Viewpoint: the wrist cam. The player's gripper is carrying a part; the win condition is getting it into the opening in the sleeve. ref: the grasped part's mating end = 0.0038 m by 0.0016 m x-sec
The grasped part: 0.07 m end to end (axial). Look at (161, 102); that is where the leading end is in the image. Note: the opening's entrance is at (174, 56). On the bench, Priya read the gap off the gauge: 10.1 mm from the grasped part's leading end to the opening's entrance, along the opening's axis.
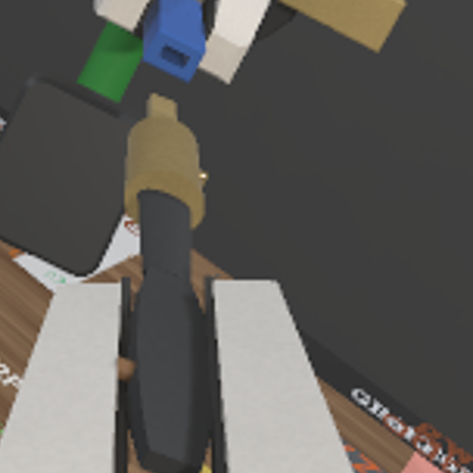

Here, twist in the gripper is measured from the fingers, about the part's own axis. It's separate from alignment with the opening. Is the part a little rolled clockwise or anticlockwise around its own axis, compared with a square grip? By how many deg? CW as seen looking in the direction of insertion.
Can't tell exactly from this view: probably between 31.0° clockwise and 0.0°. I'd look again from closer, or from another side.
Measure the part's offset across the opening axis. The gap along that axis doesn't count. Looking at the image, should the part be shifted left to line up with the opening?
No
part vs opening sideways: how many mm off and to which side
2.0 mm, left
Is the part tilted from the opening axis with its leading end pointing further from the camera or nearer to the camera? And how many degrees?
nearer, 1.2°
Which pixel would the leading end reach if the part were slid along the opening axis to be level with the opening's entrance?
(161, 75)
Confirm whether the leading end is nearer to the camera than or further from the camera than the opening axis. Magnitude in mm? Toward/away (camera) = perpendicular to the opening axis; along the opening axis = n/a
further, 2.9 mm
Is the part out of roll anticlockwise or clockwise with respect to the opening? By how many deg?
Unclear from this view: probably between 12.0° clockwise and 19.0° anticlockwise. I'd look again from closer, or from another side.
